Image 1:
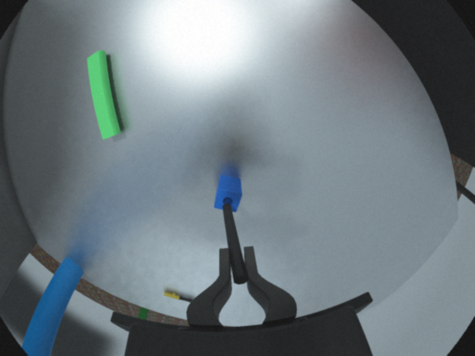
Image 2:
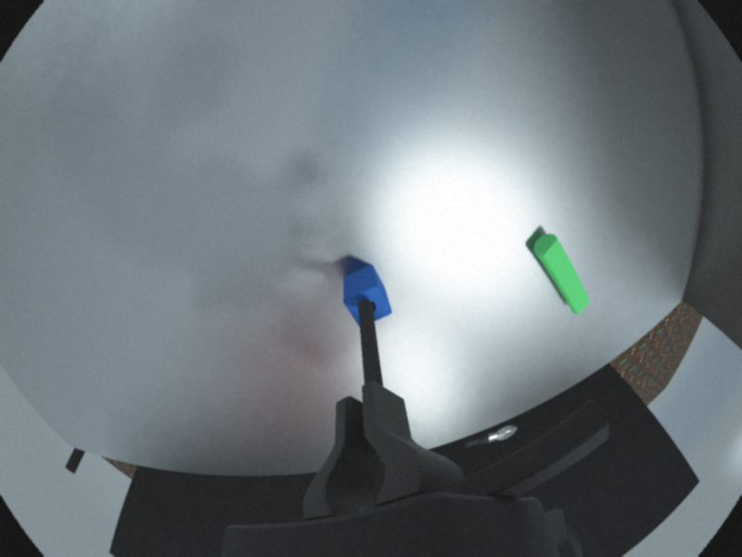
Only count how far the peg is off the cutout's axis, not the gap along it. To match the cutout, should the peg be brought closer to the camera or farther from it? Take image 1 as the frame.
Closer
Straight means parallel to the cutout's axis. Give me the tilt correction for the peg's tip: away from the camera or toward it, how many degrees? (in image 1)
Toward the camera, 7°
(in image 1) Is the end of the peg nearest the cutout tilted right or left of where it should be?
left
